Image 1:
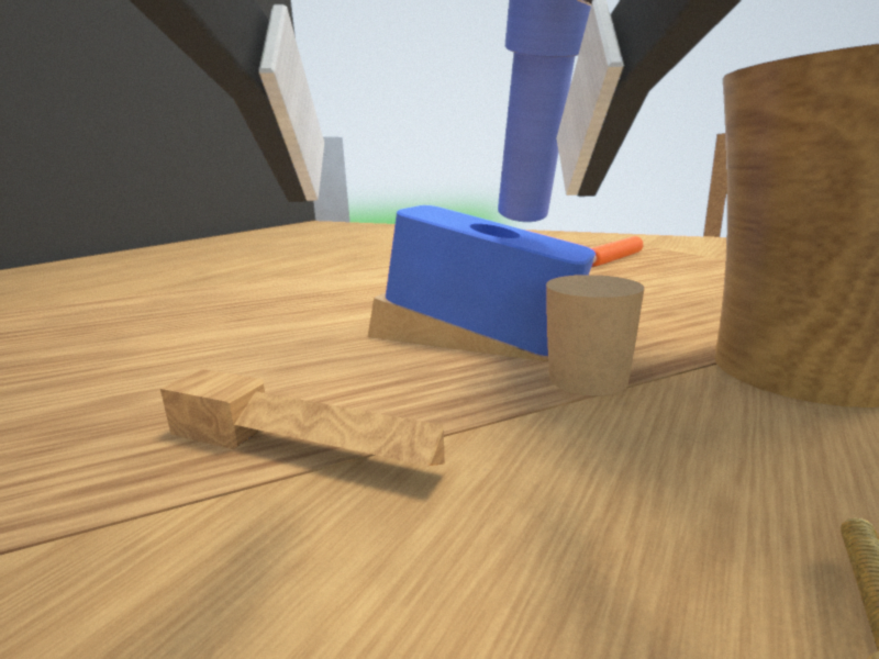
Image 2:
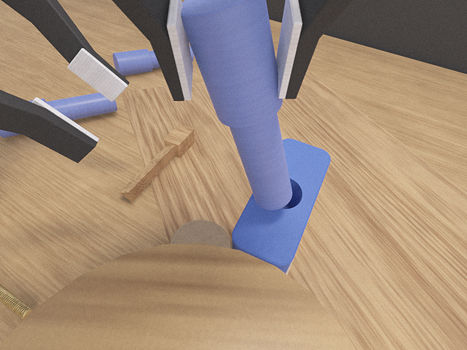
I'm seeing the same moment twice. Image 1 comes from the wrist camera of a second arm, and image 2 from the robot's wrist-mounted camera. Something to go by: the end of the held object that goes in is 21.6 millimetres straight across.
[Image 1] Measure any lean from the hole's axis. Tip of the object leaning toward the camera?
No
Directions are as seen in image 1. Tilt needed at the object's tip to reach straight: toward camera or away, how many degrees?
Toward, 16°
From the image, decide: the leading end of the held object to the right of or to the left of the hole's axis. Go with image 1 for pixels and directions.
right
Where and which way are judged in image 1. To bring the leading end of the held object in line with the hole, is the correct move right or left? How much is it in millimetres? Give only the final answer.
9.9 mm left
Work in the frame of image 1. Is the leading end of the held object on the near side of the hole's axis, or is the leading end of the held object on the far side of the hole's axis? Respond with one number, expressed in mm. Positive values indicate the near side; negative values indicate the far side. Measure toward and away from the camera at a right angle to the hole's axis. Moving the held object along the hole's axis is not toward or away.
6.7
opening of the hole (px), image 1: [494, 230]
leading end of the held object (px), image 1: [522, 210]
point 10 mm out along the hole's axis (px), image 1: [499, 208]
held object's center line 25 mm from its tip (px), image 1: [530, 152]
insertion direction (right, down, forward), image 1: [-0.17, 0.90, 0.41]
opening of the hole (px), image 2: [283, 192]
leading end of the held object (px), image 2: [273, 194]
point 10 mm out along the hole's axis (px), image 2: [285, 183]
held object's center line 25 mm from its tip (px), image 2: [265, 164]
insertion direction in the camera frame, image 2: [0.01, 0.56, 0.83]
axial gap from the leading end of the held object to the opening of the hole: 12.2 mm
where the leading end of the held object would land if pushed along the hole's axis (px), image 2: [271, 204]
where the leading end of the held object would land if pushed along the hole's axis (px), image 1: [516, 238]
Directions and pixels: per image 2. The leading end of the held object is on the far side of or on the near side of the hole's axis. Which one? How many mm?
10.6 mm to the near side
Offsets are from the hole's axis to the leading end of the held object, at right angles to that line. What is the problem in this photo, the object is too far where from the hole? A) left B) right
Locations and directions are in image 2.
A
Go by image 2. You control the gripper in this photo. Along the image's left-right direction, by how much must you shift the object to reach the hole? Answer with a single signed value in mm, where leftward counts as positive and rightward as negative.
-5.6 mm
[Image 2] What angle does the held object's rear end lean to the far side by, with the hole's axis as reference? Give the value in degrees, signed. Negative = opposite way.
4
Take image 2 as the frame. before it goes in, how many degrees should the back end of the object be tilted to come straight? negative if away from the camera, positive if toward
+4°
